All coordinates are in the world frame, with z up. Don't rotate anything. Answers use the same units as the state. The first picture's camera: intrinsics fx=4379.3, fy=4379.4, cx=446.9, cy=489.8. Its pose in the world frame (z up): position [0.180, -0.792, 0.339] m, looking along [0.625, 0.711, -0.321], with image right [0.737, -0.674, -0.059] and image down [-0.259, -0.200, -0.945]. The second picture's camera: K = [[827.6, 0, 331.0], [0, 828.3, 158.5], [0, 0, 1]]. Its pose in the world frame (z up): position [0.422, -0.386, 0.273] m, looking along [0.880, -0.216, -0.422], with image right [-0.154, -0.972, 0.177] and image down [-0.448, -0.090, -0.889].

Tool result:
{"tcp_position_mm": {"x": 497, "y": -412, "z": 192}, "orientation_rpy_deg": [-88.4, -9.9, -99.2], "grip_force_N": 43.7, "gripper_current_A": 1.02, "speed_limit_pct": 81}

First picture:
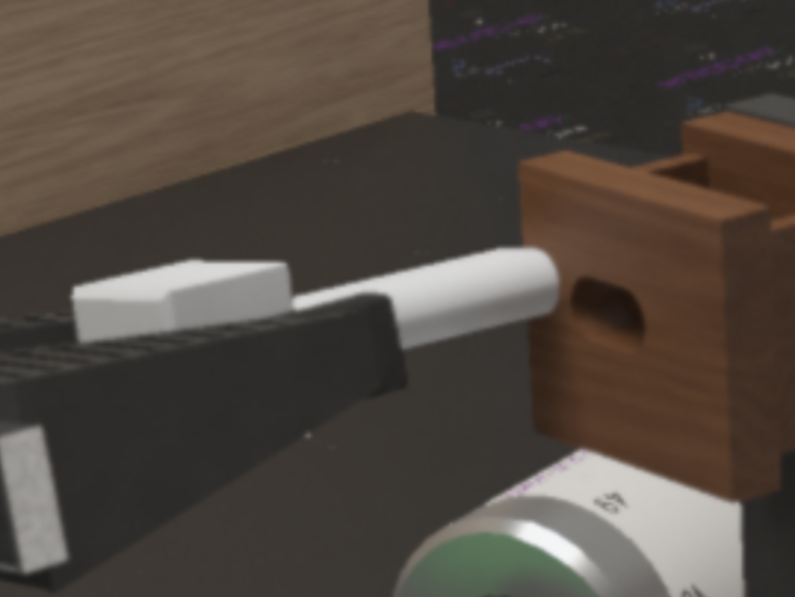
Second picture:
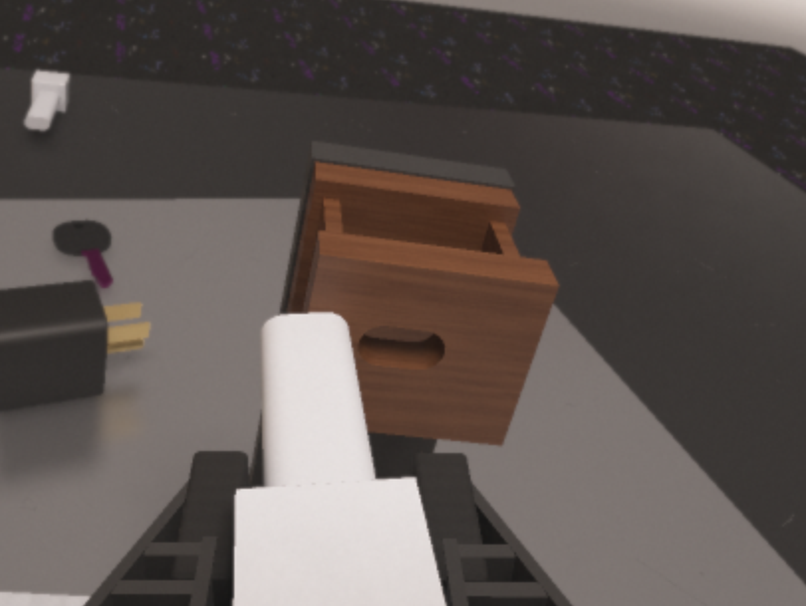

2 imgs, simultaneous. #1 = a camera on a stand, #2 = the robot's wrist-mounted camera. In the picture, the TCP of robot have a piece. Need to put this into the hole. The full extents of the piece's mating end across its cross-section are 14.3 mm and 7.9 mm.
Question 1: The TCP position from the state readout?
{"x": 497, "y": -412, "z": 192}
